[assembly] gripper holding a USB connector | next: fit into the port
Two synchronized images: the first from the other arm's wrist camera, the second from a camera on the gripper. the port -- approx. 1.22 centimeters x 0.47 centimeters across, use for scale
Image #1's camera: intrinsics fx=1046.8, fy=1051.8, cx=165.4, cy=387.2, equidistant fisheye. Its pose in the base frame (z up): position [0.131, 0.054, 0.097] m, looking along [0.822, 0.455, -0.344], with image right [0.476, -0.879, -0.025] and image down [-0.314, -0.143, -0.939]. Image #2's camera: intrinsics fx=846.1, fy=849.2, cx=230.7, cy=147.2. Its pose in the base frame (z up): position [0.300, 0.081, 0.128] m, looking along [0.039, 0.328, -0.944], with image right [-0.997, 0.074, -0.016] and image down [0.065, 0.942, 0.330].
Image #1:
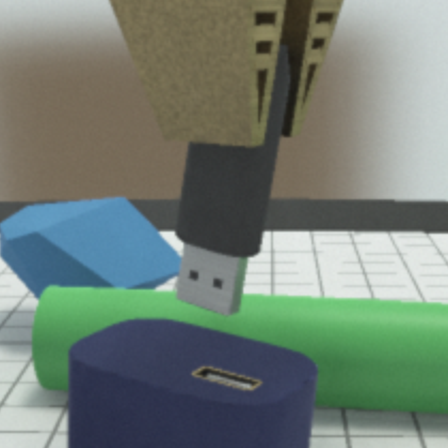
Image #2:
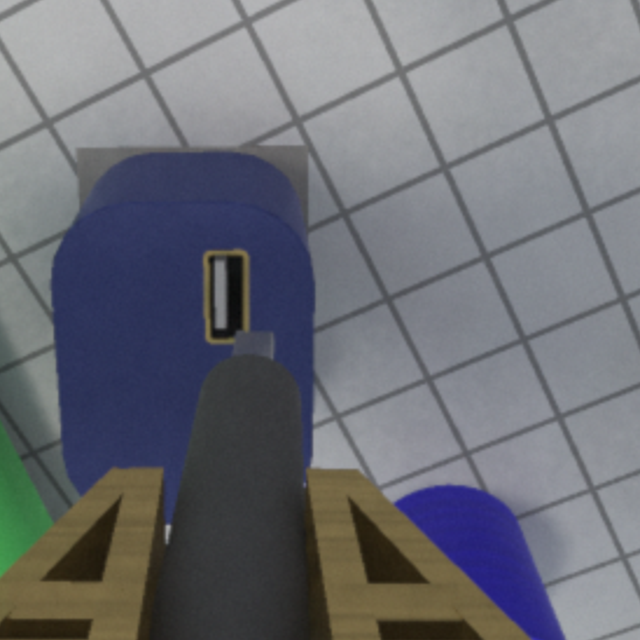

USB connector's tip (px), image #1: (207, 305)
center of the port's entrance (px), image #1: (226, 378)
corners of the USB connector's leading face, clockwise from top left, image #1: (174, 299), (186, 294), (239, 312), (228, 317)
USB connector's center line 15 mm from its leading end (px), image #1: (219, 230)
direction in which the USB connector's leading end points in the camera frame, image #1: [-0.14, 0.91, 0.39]
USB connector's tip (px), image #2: (254, 379)
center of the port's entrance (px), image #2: (226, 297)
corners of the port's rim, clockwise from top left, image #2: (208, 254), (243, 254), (244, 339), (210, 339)
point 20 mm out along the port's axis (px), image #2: (222, 372)
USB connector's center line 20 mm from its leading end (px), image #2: (246, 471)
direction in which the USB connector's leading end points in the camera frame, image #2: [0.06, -0.17, 0.98]
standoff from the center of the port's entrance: 1.52 cm
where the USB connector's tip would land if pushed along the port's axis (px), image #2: (253, 321)
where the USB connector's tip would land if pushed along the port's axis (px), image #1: (202, 379)
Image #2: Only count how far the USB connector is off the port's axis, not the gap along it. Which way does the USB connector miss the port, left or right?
right
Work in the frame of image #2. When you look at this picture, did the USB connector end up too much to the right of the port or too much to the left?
right
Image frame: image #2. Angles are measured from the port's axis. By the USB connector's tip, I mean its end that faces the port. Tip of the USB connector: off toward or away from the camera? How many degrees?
Away, 4°
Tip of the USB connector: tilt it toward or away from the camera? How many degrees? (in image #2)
Toward, 4°
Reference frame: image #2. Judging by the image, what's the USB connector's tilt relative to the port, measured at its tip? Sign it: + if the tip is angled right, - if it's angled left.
3°
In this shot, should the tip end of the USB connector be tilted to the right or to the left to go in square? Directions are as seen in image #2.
It should be tilted to the left.
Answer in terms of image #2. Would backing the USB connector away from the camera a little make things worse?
Yes
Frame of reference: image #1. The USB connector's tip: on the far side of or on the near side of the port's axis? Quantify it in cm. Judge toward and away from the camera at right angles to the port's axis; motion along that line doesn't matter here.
0.15 cm to the near side
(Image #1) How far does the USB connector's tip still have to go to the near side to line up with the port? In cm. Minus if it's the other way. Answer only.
-0.15
